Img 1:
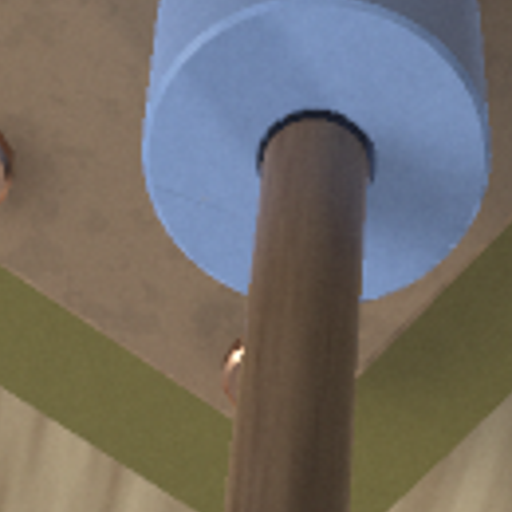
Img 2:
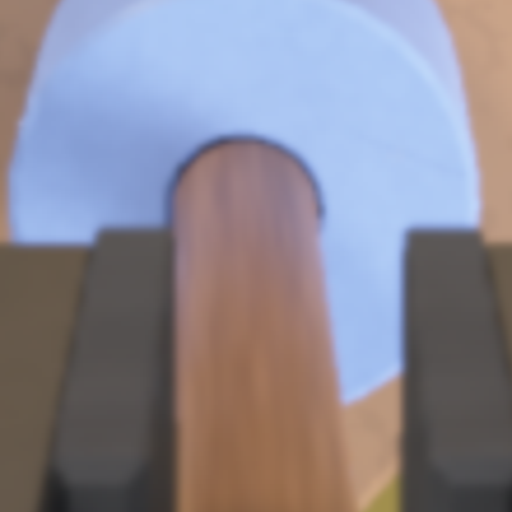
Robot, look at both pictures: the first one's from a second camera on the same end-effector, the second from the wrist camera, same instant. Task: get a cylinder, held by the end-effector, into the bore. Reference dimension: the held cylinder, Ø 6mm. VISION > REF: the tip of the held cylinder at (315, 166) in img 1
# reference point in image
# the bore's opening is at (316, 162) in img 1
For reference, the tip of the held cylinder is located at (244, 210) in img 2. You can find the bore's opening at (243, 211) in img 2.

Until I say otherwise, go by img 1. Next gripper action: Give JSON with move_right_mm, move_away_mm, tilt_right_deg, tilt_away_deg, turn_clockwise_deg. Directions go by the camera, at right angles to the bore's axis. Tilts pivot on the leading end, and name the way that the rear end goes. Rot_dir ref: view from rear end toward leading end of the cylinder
{"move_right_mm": 0.1, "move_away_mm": -0.1, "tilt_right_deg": 2, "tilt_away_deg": -1, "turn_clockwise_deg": 0}
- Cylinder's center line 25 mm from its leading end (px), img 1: (293, 426)
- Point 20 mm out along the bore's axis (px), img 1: (313, 358)
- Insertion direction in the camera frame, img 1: [0.01, -0.68, 0.74]
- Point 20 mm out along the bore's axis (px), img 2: (236, 383)
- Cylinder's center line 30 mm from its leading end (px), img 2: (263, 477)
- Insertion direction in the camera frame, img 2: [0.00, -0.38, 0.93]
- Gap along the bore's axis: 0.03 cm
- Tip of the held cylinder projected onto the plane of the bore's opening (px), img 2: (244, 208)
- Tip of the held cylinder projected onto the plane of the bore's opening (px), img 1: (315, 164)
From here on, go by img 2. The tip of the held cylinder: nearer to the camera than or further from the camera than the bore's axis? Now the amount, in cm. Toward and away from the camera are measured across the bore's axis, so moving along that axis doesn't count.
Nearer, 0.01 cm
